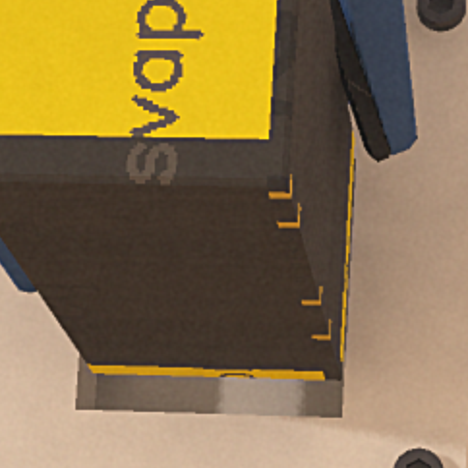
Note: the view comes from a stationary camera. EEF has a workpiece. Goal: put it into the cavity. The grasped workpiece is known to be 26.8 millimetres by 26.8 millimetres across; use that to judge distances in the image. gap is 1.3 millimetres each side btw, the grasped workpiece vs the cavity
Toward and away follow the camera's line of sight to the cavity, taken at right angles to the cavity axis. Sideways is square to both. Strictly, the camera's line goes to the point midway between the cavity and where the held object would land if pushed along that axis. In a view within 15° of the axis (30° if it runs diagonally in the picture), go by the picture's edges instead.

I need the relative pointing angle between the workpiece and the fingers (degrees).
60°
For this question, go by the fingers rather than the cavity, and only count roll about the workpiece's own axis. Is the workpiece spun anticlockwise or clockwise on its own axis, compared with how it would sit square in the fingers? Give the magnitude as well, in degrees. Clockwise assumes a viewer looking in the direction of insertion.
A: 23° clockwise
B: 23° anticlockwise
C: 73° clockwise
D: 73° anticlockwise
A
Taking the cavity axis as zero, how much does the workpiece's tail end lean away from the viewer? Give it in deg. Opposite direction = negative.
0
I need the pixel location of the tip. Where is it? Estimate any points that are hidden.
[224, 257]
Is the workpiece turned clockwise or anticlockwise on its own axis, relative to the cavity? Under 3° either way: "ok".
ok
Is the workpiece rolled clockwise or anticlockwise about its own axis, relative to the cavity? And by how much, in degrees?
0°
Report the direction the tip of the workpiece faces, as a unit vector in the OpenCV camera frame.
[0.10, 0.15, 0.98]
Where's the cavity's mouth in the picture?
[215, 283]
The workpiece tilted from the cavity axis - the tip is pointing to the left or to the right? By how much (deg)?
0°
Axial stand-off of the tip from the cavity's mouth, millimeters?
4.3 mm
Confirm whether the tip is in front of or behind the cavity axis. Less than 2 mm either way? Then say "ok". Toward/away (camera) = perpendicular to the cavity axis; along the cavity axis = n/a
ok
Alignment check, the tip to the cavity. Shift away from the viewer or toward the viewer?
toward
